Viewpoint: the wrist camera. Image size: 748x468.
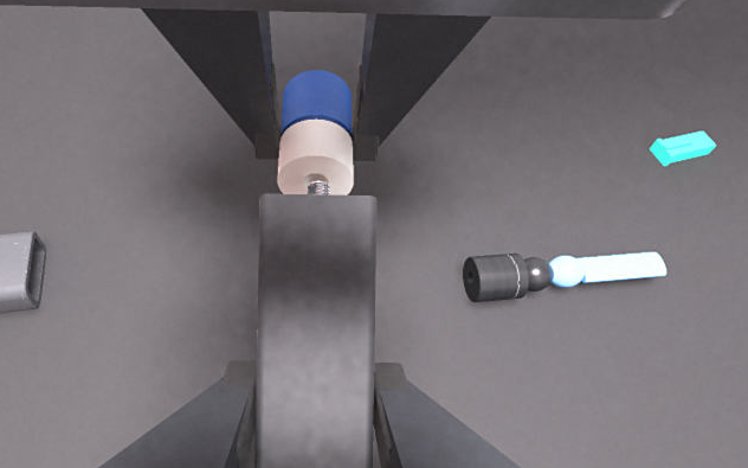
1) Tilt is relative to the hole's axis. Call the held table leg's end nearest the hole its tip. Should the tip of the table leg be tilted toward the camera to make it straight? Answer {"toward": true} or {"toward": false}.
{"toward": false}
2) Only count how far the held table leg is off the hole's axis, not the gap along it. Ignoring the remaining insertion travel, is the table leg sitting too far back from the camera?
No.
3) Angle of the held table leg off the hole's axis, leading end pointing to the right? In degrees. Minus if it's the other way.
0.1
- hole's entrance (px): (315,182)
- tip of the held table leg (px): (318,187)
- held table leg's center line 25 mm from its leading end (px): (317,271)
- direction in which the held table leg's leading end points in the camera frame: [0.01, -0.85, 0.53]
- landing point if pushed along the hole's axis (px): (318,169)
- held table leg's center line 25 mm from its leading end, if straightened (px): (317,268)
